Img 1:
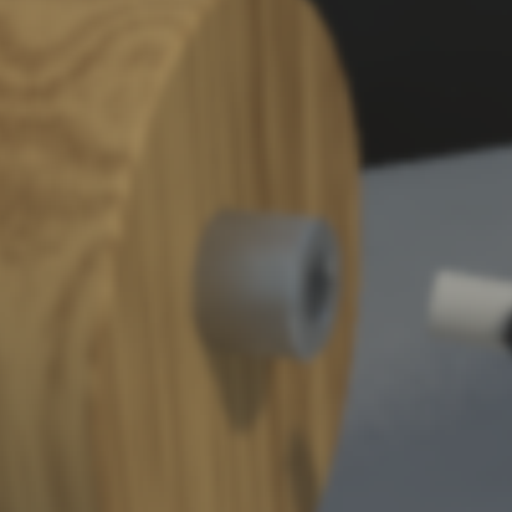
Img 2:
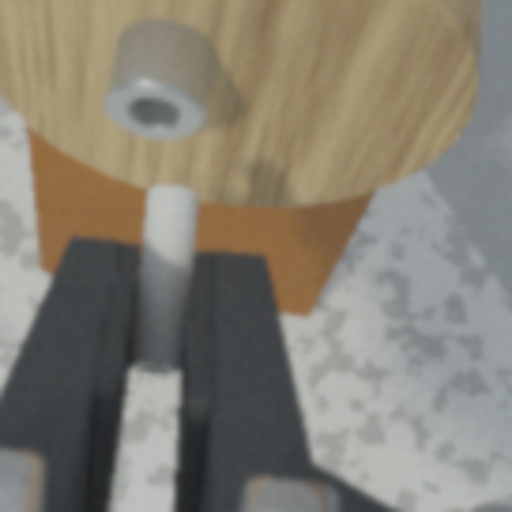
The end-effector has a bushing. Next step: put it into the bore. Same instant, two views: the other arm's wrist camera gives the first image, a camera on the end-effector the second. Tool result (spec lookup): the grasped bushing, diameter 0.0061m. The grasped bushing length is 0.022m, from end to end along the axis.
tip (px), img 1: (436, 304)
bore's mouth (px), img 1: (319, 289)
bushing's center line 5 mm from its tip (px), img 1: (490, 314)
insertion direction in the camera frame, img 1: [-0.97, -0.11, 0.24]
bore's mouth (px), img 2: (154, 113)
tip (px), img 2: (173, 195)
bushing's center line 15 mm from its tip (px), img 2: (161, 312)
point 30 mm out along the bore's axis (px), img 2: (112, 338)
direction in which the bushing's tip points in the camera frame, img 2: [0.11, -0.96, 0.27]
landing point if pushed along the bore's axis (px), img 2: (185, 127)
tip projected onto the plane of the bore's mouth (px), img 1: (334, 294)
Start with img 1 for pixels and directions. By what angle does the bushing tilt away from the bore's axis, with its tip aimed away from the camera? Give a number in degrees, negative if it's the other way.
-6
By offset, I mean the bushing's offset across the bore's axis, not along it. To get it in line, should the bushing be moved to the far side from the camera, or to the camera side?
To the camera side, 4.5 mm.
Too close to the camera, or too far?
Too far.
